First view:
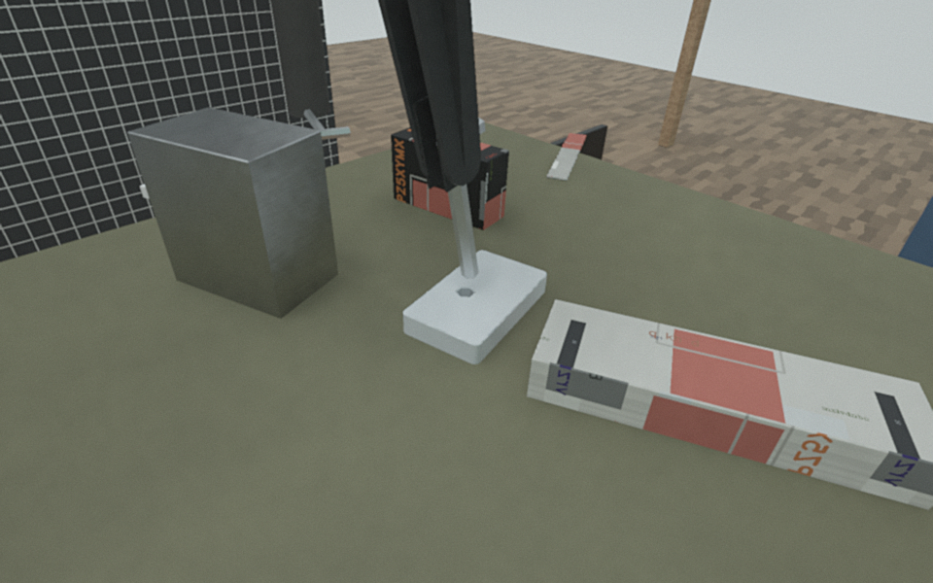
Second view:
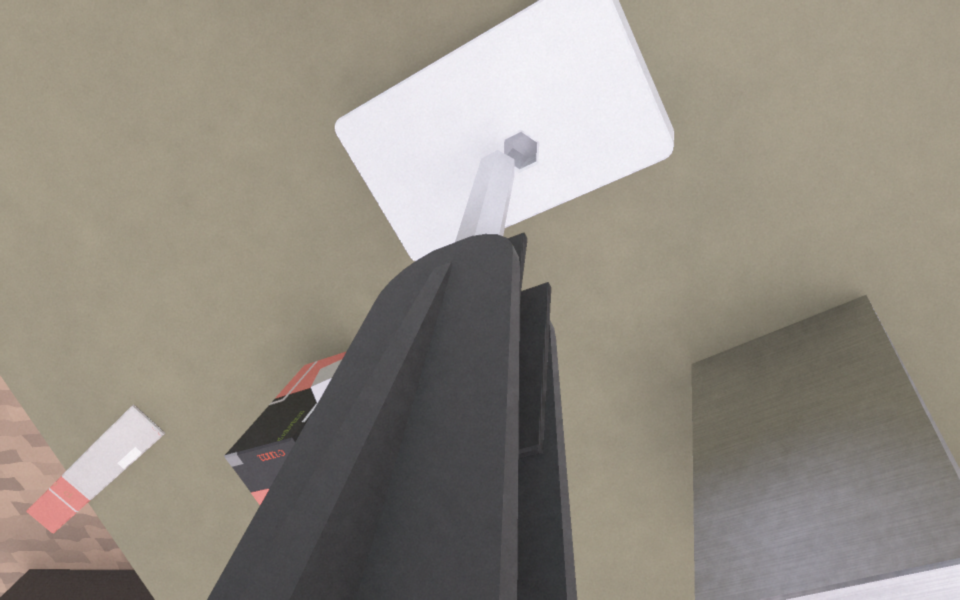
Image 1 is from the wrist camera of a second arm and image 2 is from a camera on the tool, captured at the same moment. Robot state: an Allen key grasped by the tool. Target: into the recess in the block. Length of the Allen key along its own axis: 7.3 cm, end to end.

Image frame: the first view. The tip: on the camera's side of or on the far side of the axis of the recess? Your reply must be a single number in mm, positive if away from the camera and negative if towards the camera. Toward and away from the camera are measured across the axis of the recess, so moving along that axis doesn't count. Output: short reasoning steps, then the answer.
The first view: tip at (470, 274), recess at (465, 291)
The second view: tip at (498, 167), recess at (519, 151)
Let g be the gap along the axis, d the offset away from the first view's camera, and s the offset to the right in the first view
s ≈ 2.1 mm
In the first view it looks 8.7 mm out along the axis: 0.82 g + 0.57 d = 8.7
In the second view it looks 6.0 mm out along the axis: 0.34 g + 0.94 d + 0.09 s = 6.0
Solving: g = 8.4 mm, d = 3.1 mm
=> 3.1
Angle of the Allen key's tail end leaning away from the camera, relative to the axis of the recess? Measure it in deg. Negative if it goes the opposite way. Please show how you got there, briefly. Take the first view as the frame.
If it were straight, the Allen key would be seen about 57° from end-on
It's seen about 57° from end-on
Its tail end leans 57 - 57 = 0°
=> 0
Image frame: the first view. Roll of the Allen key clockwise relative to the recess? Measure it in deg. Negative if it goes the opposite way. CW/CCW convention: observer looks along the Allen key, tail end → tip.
-1
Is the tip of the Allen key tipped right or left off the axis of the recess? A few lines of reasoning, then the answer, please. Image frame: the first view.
Tip at (470, 274)
30 mm back along its center line: (462, 222)
If it were straight, that would be at (472, 222)
The difference has a component of 10.3 px left
At about 2.09 px/mm, that's 10.3 / 2.09 = 4.9 mm
Its tail end leans asin(4.9 / 30) = 9° that way, so its tip points right
=> Right
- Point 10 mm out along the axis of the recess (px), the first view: (466, 275)
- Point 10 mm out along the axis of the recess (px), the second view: (510, 163)
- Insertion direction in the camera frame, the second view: [0.26, -0.46, 0.85]
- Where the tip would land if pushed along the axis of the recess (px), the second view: (506, 157)
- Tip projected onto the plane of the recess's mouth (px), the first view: (469, 288)
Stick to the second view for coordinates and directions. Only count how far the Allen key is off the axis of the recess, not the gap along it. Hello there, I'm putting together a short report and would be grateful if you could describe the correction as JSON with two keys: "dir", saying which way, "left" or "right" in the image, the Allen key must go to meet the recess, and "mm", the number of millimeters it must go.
{"dir": "right", "mm": 3.4}
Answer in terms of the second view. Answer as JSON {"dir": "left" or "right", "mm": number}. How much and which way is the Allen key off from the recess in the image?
{"dir": "left", "mm": 3.4}
